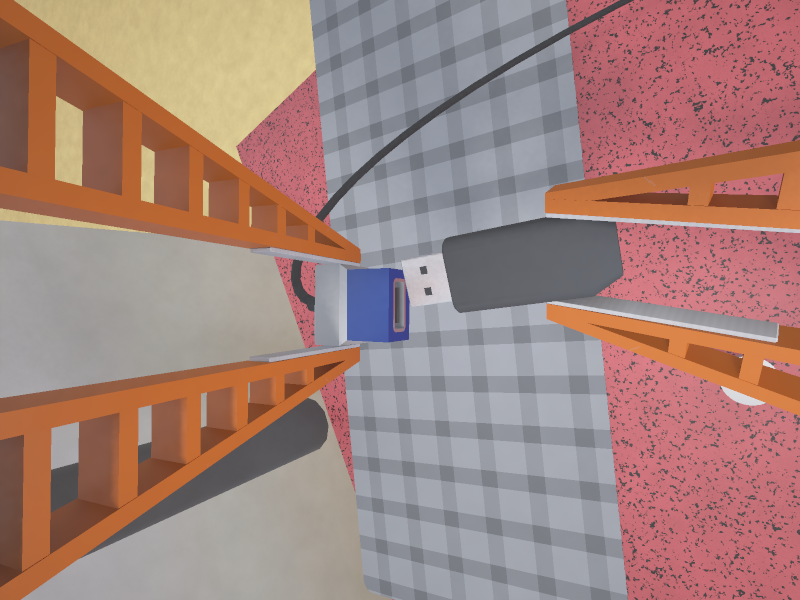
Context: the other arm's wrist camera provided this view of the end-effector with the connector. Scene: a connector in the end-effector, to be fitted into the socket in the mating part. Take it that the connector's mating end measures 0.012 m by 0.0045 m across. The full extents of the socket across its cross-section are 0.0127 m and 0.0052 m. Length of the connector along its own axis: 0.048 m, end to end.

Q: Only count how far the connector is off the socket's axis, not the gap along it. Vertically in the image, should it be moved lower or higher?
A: Lower
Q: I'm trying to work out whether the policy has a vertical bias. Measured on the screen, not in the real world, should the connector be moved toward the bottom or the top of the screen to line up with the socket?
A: Bottom
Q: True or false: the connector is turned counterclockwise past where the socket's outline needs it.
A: True
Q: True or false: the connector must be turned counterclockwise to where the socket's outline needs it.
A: False
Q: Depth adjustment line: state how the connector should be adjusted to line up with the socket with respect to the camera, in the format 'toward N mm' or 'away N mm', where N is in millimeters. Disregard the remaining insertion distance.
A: away 5.8 mm
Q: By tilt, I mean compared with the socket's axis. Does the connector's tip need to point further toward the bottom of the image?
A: No
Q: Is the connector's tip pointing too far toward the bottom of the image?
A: Yes
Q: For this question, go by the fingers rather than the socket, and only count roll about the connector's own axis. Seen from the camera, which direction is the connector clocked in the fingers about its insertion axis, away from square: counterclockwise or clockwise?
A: clockwise
